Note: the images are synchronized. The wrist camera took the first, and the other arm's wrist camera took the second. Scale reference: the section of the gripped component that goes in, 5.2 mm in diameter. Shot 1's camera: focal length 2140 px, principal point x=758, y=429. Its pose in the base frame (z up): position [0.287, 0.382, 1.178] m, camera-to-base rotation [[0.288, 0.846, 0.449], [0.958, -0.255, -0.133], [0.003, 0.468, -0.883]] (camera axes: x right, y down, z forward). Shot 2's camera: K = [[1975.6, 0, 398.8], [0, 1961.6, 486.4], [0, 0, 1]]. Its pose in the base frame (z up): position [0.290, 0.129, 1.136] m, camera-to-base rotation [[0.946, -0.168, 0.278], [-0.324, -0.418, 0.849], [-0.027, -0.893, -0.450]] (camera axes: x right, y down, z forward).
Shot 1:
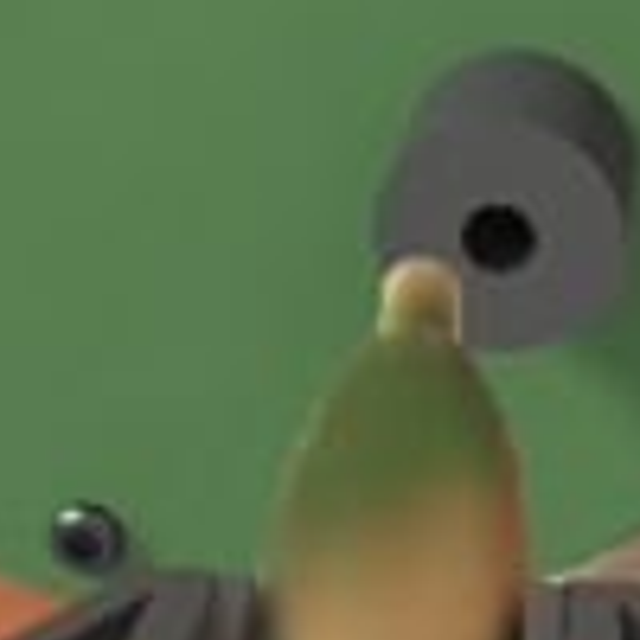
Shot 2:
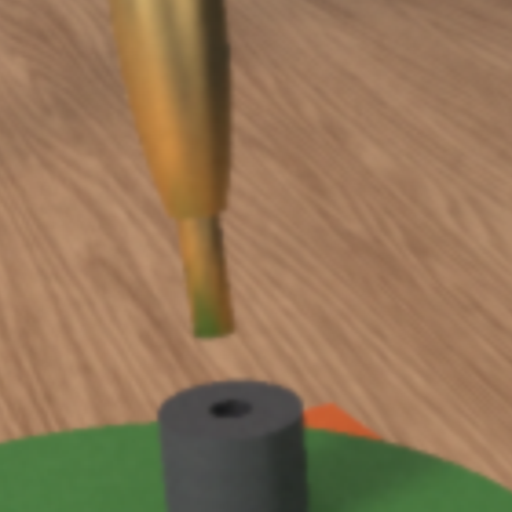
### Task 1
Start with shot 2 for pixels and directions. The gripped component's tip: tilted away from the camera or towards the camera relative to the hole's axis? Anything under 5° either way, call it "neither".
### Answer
towards
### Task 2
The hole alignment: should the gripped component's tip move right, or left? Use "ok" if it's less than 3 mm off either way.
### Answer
ok
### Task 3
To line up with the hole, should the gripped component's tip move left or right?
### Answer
right
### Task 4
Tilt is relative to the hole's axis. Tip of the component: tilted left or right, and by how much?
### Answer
Right by 4°
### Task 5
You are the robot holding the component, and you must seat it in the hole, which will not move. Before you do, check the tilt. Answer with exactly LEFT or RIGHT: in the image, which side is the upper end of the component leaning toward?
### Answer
LEFT
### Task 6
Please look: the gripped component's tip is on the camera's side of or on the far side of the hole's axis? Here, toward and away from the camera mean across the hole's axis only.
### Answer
camera's side
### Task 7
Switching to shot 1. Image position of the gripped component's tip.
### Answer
x=422, y=293
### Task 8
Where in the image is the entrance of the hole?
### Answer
x=498, y=238
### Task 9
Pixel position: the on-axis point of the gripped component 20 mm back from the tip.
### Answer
x=412, y=410
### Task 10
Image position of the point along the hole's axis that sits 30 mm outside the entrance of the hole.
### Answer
x=445, y=435
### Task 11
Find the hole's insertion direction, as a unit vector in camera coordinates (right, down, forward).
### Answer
[0.00, -0.47, 0.88]
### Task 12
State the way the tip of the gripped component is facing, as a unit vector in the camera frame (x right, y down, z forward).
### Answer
[-0.11, -0.40, 0.91]
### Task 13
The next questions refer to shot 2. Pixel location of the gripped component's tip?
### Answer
x=214, y=333
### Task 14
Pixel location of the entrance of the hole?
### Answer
x=230, y=408
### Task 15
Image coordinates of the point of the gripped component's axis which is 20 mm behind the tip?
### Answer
x=190, y=168
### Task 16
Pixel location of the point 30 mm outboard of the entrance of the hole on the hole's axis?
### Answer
x=214, y=177
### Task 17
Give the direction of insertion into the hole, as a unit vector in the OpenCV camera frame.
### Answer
[0.03, 0.89, 0.45]
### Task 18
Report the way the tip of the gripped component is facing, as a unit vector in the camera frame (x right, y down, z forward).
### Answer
[0.11, 0.93, 0.35]
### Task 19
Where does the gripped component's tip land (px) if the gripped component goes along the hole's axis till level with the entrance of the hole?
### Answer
x=221, y=422
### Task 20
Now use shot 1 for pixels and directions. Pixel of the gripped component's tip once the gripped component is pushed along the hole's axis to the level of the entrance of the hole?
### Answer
x=444, y=226
